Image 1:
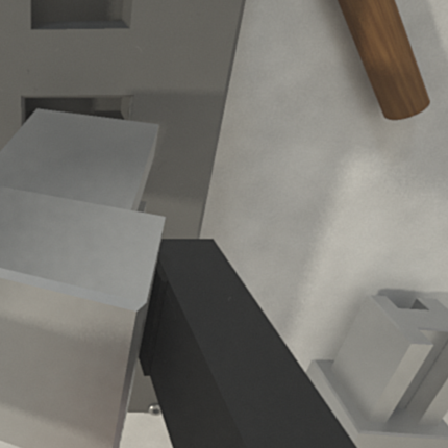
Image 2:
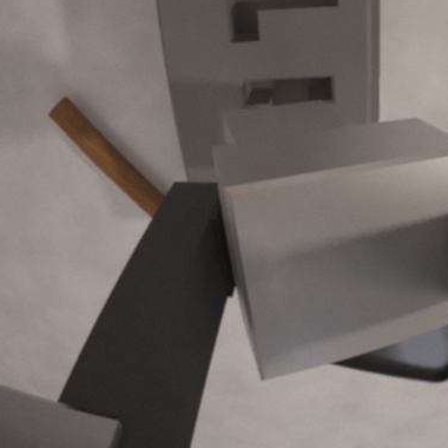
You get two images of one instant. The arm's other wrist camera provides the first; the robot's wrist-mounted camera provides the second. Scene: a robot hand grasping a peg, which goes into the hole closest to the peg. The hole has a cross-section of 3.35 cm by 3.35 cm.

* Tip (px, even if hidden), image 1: (92, 168)
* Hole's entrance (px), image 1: (75, 148)
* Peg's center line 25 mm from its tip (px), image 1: (68, 215)
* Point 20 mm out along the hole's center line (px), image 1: (78, 172)
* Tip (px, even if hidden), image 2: (275, 152)
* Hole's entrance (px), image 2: (289, 121)
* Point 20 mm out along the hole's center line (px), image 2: (286, 143)
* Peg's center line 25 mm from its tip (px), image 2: (295, 180)
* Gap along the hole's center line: 0.0220 m
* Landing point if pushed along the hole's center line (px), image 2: (280, 126)
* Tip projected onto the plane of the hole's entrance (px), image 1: (86, 142)

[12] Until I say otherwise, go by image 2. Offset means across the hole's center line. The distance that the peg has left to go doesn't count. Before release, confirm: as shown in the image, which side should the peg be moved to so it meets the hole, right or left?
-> Right

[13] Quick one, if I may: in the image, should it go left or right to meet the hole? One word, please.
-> right

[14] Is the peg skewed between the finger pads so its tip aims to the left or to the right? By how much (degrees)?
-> 21 deg left

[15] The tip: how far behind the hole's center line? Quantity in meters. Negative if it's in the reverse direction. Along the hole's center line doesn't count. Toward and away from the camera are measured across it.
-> 0.0029

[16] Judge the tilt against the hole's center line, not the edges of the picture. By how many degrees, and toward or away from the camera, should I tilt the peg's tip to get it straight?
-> 10 degrees, toward the camera.

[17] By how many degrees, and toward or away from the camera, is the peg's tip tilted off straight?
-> 10 degrees, away from the camera.

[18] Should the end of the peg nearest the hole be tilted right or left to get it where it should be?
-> right
